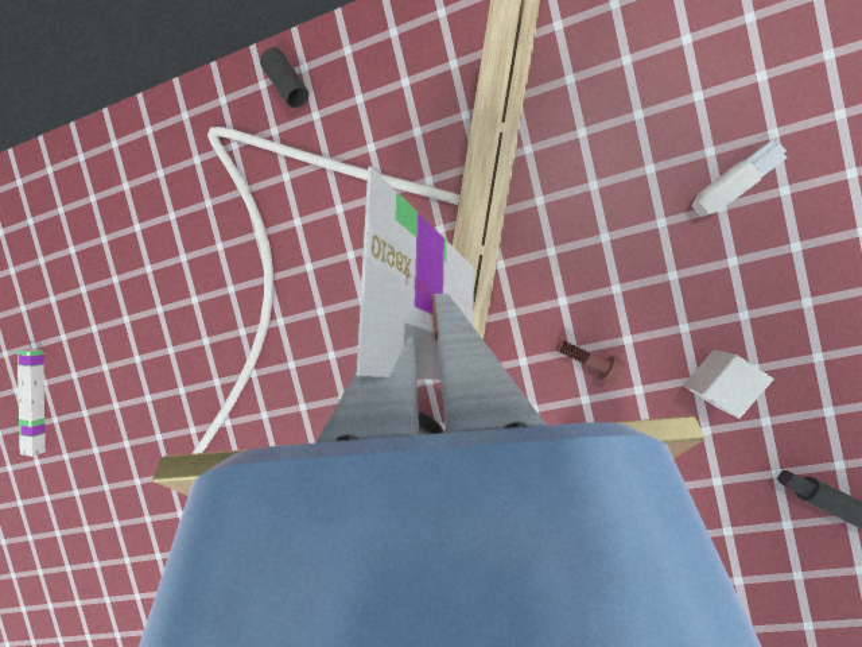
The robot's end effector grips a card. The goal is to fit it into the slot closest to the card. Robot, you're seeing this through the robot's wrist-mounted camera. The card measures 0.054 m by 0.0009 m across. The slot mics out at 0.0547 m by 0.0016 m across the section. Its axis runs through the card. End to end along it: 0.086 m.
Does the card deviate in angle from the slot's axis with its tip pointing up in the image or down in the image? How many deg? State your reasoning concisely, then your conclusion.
Tip at (472, 322)
50 mm back along its center line: (426, 298)
If it were straight, that would be at (463, 333)
The difference has a component of 33.7 px up in the image
At about 3.0 px/mm, that's 33.7 / 3.0 = 11.2 mm
Its back end leans asin(11.2 / 50) = 13° that way, so its tip points down in the image
Final answer: 13° down
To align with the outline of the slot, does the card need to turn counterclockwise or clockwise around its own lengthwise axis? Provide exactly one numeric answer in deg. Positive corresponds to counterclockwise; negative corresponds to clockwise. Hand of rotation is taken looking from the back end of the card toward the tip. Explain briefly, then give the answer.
Across its tip, its midline runs from (472, 378) to (472, 270)
Matched to the slot, that would run from (461, 377) to (483, 269)
So it's rolled about 12° counterclockwise
Final answer: -12
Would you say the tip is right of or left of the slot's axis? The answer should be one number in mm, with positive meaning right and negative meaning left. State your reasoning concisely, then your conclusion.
Tip at (472, 322), slot at (472, 308)
Gap along the axis ≈ 16.4 mm
Pushed straight in, it lands at (474, 320)
Its miss has a component of 2.3 px right
Scale that way ≈ 1.96 px/mm
Offset = 2.3 / 1.96 = 1.2 mm
Final answer: 1.2
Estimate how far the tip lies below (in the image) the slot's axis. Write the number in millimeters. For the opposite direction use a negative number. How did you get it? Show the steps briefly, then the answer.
Tip at (472, 322), slot at (472, 308)
Gap along the axis ≈ 16.4 mm
Pushed straight in, it lands at (474, 320)
Its miss has a component of 12.2 px down in the image
Scale that way ≈ 1.96 px/mm
Offset = 12.2 / 1.96 = 6.2 mm
Final answer: 6.2
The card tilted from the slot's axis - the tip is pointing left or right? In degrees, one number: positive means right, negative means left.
15
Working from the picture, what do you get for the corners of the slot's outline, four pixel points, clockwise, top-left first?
(479, 255), (482, 256), (465, 359), (462, 359)
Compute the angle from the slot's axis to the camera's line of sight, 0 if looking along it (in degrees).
4
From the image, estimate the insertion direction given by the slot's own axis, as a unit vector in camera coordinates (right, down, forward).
[0.17, -0.08, 0.98]
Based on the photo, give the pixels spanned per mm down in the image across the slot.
2.0
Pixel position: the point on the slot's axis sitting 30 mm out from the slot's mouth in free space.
(467, 310)
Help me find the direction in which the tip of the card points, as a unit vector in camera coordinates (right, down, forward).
[0.41, 0.15, 0.90]
